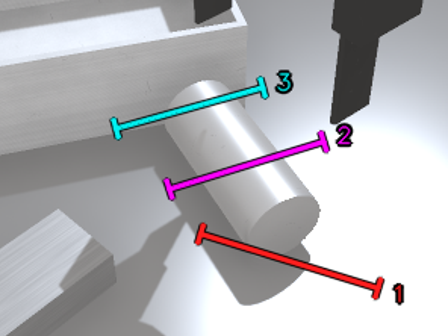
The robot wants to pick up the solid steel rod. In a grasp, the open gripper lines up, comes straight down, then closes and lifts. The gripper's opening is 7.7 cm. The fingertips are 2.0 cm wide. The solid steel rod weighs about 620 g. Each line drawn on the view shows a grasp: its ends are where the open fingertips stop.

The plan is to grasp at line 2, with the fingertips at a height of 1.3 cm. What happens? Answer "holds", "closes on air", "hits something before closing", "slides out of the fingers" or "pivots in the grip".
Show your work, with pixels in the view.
Open fingertips: [169, 189] and [323, 141]
Way in: clear.
The fingers overlap it by 2.3 cm from their tips.
Width at the pads: 3.5 cm
Once gripped, the pads press on it head-on.
Weight: about 620 g
Center of mass: [238, 165], 0.3 cm horizontally from the middle of where it's gripped
The pads can hold that.
Answer: holds
